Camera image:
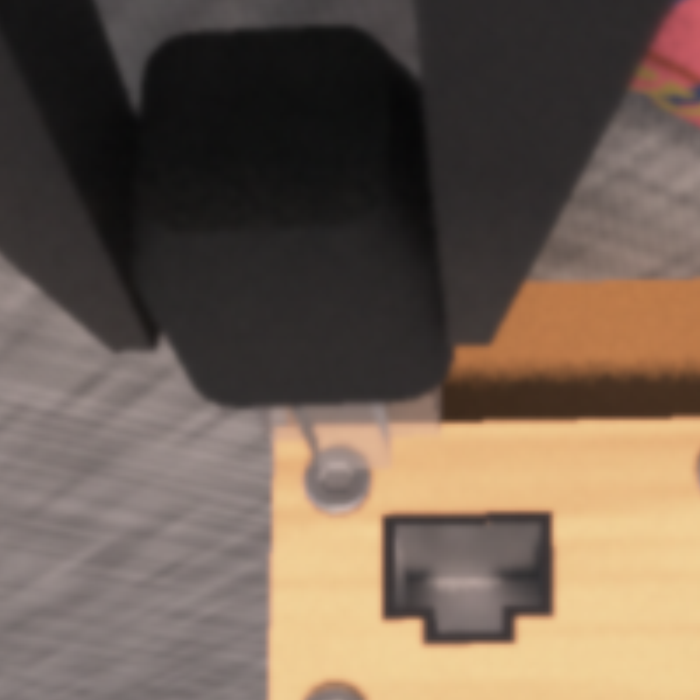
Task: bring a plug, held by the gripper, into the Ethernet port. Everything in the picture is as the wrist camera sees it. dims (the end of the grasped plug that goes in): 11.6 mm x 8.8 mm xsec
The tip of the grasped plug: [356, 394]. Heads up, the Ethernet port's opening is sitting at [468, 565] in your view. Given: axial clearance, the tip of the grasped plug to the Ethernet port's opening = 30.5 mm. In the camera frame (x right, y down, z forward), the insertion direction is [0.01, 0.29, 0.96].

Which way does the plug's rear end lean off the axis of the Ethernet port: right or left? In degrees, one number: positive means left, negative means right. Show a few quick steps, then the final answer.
Leading end at [356, 394]
30 mm back along its center line: [277, 167]
If it were straight, that would be at [305, 163]
The difference has a component of 28.5 px left
At about 19.22 px/mm, that's 28.5 / 19.22 = 1.5 mm
Its rear end leans asin(1.5 / 30) = 3° that way, so its leading end points right
=> 3
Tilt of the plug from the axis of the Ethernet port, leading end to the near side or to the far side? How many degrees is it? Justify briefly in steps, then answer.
If it were straight, the plug would be seen about 24° from end-on
It's seen about 24° from end-on
Its rear end leans 24 - 24 = 0°
=> 0°
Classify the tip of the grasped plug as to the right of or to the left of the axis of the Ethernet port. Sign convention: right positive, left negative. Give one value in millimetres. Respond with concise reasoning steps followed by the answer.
Leading end at [356, 394], Ethernet port at [468, 565]
Gap along the axis ≈ 30.5 mm
Pushed straight in, it lands at [389, 541]
Its miss has a component of 73.7 px left
Scale that way ≈ 11.98 px/mm
Offset = 73.7 / 11.98 = 6.2 mm
=> -6.2
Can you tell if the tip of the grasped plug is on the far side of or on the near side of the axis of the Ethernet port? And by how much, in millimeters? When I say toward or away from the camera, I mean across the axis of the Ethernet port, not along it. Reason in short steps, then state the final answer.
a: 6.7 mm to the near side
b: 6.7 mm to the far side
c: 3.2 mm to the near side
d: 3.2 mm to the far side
Leading end at [356, 394], Ethernet port at [468, 565]
Gap along the axis ≈ 30.5 mm
Pushed straight in, it lands at [389, 541]
Its miss has a component of 36.0 px to the far side
Scale that way ≈ 11.34 px/mm
Offset = 36.0 / 11.34 = 3.2 mm
=> d
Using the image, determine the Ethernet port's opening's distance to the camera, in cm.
15.3 cm
